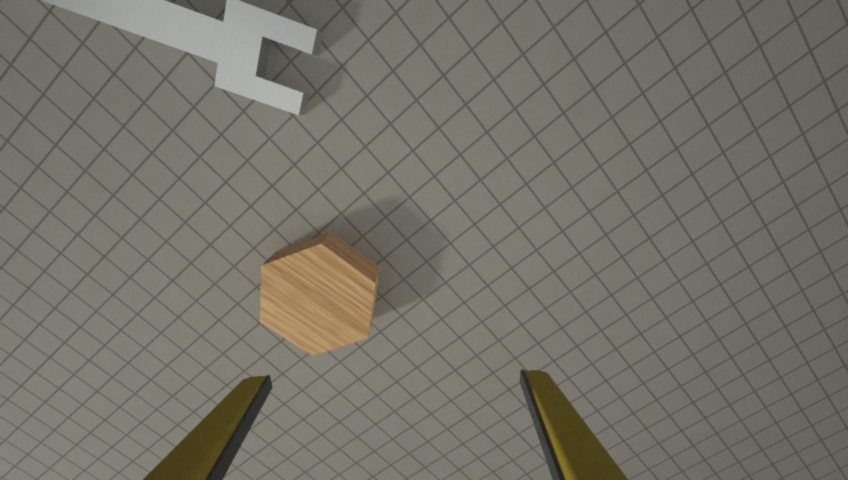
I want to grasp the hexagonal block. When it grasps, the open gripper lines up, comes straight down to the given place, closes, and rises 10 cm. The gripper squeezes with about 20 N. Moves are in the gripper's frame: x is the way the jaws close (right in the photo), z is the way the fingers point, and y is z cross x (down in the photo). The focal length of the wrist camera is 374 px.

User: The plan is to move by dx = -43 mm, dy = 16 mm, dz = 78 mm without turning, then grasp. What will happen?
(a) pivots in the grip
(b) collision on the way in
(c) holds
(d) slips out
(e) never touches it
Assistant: c

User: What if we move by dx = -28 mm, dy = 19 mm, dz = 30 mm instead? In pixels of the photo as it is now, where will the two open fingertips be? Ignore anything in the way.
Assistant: [235, 366] and [417, 362]
